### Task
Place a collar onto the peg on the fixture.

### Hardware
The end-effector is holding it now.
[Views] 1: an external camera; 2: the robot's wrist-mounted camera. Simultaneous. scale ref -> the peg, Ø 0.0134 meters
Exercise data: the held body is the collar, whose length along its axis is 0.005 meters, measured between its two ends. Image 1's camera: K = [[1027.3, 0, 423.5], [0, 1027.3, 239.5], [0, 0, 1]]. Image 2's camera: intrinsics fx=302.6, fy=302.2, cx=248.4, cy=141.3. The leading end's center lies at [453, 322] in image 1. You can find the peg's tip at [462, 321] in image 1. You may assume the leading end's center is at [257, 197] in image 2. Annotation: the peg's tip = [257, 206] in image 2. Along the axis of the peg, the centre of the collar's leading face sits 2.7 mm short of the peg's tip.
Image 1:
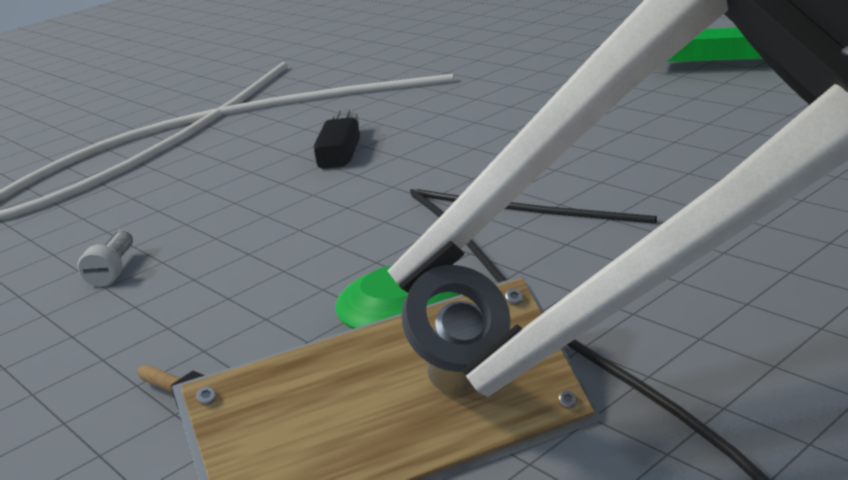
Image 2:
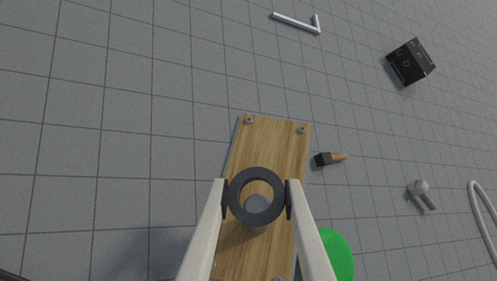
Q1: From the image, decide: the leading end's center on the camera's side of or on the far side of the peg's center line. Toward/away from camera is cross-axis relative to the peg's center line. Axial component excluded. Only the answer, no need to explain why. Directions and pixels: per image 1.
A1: camera's side
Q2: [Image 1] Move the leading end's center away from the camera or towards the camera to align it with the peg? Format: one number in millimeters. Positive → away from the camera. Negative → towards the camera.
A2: 2.4
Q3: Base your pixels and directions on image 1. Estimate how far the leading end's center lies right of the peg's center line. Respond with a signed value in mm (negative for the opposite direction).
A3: -2.3
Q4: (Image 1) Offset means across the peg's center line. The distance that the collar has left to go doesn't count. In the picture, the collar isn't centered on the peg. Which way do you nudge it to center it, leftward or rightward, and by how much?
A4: Rightward, 2.3 mm
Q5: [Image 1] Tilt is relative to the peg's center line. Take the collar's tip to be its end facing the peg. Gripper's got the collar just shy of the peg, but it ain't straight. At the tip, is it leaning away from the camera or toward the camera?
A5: Away
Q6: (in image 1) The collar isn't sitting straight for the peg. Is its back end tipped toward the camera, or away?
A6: Toward
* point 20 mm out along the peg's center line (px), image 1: [472, 278]
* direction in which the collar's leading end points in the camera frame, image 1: [-0.25, 0.47, 0.85]
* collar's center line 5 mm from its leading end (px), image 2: [255, 194]
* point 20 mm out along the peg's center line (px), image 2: [257, 190]
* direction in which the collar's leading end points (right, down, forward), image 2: [0.20, 0.41, 0.89]
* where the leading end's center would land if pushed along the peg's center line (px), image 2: [257, 199]
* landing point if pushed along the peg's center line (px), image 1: [452, 327]
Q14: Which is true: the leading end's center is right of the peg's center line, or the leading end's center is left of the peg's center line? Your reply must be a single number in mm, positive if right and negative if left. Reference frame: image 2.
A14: -0.1
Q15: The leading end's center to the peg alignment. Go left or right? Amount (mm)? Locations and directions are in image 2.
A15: 0.1 mm right
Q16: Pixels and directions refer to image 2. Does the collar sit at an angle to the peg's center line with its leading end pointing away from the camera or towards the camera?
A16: away
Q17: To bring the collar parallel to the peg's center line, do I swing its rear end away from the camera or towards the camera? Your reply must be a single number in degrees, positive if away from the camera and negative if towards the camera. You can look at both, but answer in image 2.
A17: 5
